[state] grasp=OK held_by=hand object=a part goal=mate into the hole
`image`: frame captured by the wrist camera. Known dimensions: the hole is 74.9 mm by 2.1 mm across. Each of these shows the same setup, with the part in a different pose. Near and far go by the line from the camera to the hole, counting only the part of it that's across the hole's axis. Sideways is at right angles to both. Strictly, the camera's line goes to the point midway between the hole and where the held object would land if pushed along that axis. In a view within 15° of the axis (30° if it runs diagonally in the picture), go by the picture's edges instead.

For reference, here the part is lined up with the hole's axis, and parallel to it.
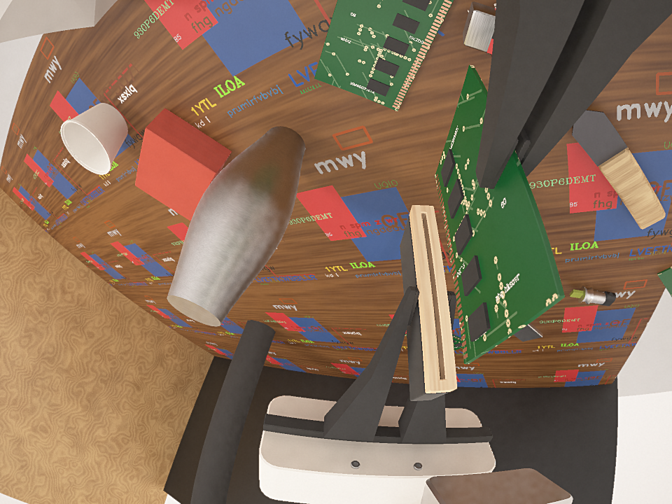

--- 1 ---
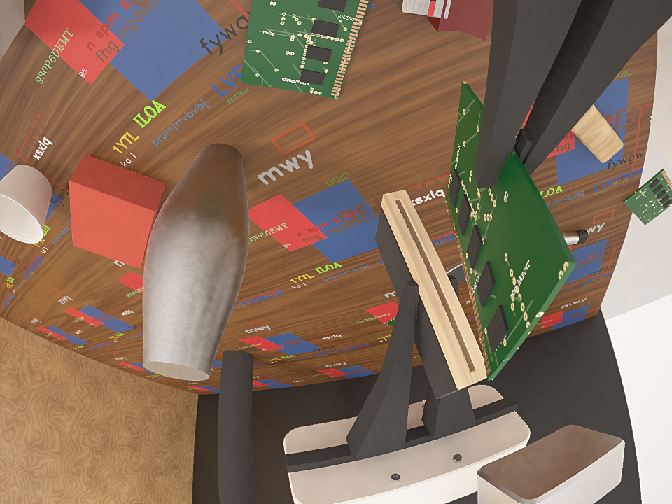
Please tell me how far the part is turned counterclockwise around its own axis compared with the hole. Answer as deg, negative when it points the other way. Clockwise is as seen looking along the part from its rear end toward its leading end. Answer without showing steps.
-17

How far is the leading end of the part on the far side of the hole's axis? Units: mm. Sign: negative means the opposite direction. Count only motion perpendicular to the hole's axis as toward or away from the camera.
-0.2

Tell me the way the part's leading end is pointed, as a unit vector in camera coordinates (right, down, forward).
[0.07, 0.67, 0.74]

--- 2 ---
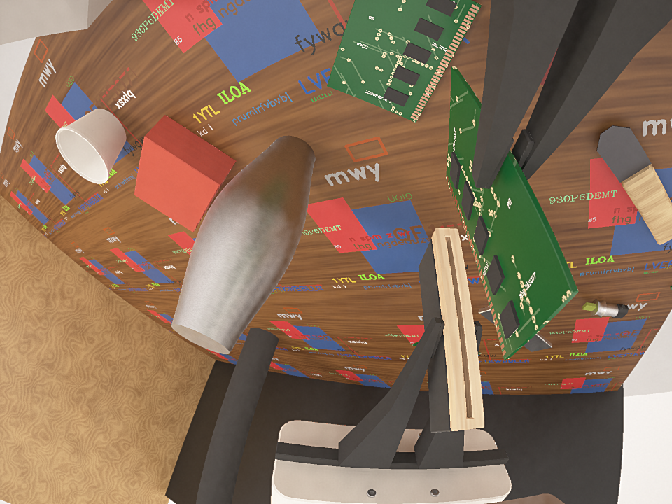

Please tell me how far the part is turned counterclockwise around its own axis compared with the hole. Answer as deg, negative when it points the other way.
7

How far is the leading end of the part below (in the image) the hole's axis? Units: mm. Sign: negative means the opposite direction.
-15.4

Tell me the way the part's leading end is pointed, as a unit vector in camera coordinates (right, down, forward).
[0.18, 0.51, 0.84]

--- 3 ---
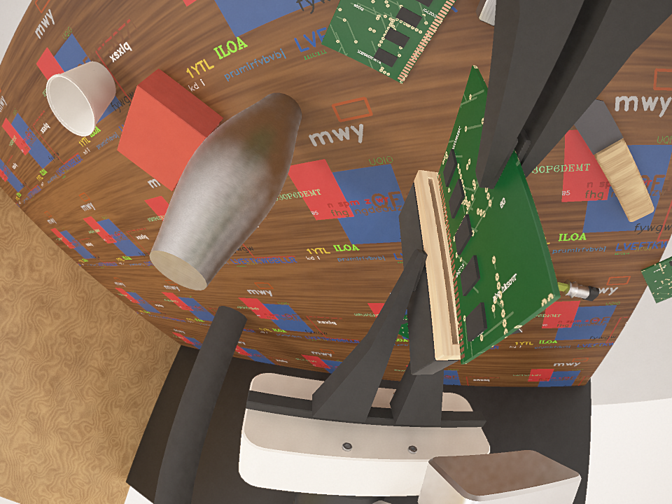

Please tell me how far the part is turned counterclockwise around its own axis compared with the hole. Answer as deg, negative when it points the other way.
-2

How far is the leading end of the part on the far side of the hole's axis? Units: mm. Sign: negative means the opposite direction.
-9.9

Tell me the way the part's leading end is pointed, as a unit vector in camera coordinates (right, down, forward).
[-0.02, 0.51, 0.86]

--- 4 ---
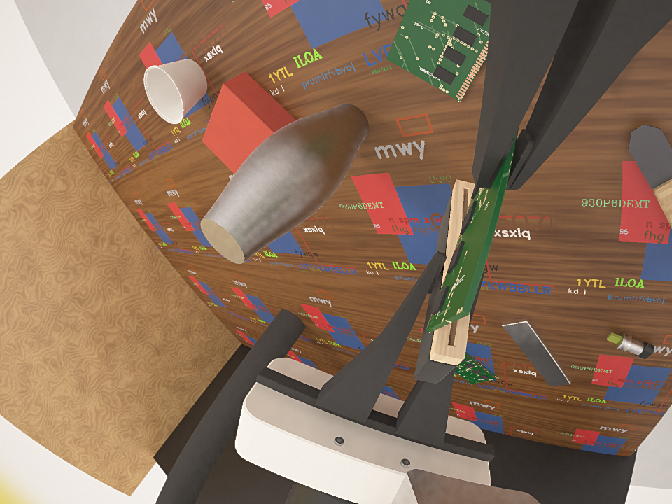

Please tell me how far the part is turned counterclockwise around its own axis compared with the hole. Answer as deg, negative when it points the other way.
-9

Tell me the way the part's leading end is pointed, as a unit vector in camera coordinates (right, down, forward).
[0.10, 0.30, 0.95]

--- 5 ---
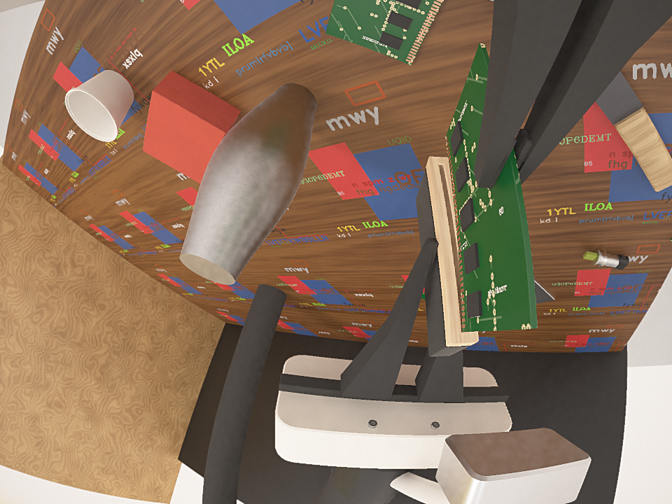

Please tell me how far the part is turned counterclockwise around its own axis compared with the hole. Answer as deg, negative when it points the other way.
0

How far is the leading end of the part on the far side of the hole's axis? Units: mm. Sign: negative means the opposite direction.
-3.5

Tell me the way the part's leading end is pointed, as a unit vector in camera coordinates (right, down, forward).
[0.06, 0.24, 0.97]

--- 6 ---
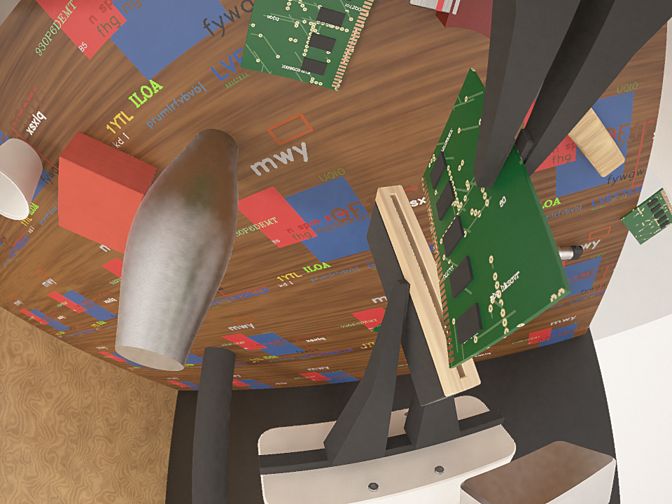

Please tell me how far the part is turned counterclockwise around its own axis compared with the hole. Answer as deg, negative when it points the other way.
-14

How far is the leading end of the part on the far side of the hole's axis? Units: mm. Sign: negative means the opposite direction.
3.1

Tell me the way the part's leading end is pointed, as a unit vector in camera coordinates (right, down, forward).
[-0.14, 0.54, 0.83]

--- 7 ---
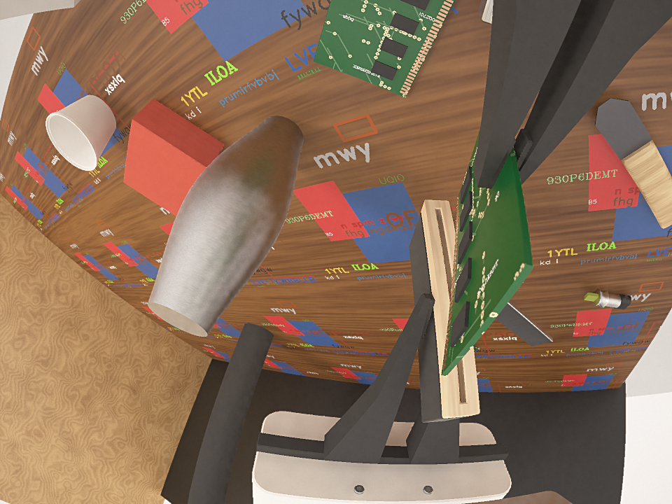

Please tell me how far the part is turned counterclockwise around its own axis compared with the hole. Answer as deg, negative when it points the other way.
-15

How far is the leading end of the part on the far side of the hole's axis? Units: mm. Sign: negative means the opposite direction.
3.7

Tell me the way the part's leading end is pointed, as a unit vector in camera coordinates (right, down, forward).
[-0.03, 0.63, 0.78]
